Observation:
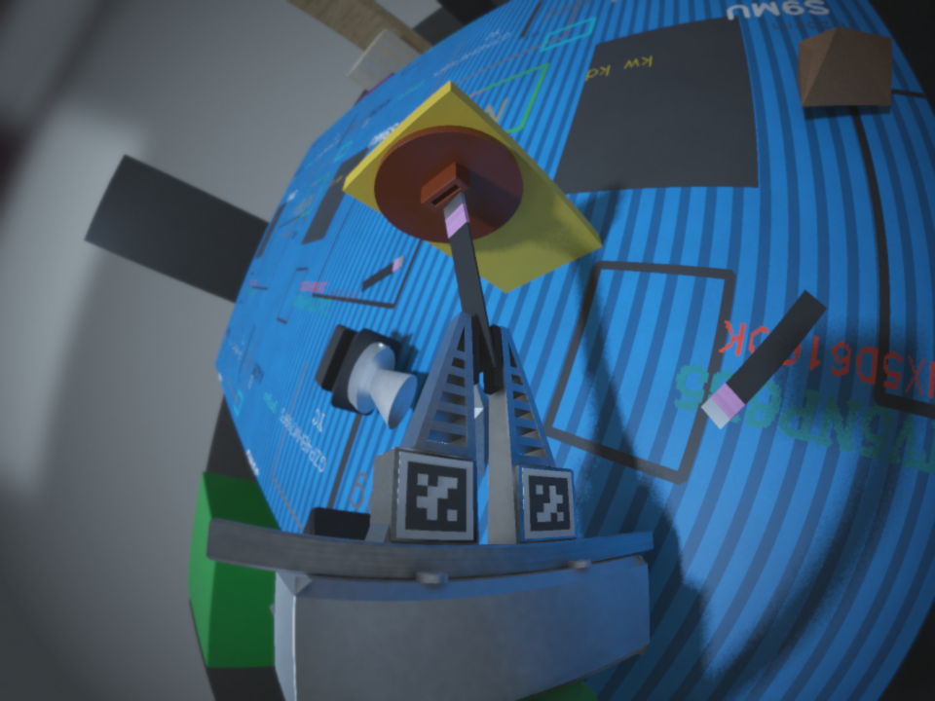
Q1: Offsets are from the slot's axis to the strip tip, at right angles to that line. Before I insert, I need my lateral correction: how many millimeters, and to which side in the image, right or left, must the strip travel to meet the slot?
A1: 2.3 mm, left
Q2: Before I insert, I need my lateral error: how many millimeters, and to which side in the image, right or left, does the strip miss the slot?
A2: 2.3 mm, right
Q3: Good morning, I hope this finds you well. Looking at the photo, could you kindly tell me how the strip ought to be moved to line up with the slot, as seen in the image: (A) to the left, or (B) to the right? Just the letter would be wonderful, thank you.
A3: A
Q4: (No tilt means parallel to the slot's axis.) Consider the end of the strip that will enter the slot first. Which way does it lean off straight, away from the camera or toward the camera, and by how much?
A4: Toward the camera, 13.5°
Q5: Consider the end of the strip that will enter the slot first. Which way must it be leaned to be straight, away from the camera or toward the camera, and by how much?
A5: Away from the camera, 13.5°
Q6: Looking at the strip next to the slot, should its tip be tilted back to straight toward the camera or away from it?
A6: Its tip should be tilted back away from the camera.
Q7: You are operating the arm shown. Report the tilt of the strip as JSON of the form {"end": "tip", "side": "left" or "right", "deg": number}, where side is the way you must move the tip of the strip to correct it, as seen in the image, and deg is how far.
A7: {"end": "tip", "side": "right", "deg": 8.4}
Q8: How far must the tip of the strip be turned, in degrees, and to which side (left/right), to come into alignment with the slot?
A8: 8.4 degrees, right
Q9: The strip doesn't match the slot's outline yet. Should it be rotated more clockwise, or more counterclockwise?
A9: It should be rotated more clockwise.
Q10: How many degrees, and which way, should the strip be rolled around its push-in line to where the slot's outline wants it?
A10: 15.1° clockwise.
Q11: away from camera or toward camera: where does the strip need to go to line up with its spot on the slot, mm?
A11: toward camera, 1.3 mm
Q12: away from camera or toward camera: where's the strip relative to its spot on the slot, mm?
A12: away from camera, 1.3 mm
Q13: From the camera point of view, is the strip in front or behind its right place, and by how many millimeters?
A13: Behind, 1.3 mm
